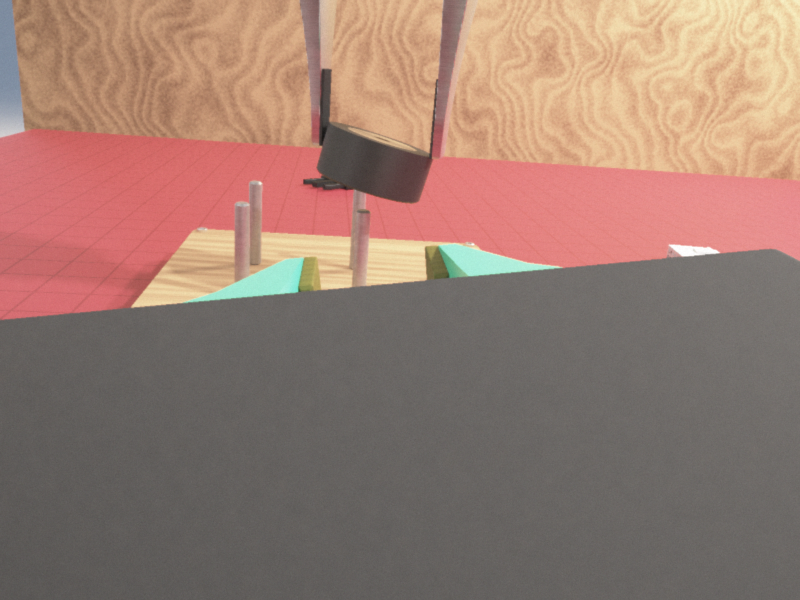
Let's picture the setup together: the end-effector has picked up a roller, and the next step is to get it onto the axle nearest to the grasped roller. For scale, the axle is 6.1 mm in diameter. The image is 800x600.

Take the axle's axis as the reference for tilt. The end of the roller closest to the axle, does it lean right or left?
It leans left.

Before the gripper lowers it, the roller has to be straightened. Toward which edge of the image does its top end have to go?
Left

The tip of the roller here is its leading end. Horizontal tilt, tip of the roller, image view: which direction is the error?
Left

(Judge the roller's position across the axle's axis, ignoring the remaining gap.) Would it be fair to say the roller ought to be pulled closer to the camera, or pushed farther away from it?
pulled

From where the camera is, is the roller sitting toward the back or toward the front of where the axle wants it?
back

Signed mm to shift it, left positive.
1 mm

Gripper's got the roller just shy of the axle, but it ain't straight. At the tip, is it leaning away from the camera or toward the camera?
Toward

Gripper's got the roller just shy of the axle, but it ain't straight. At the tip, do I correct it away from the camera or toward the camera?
Away
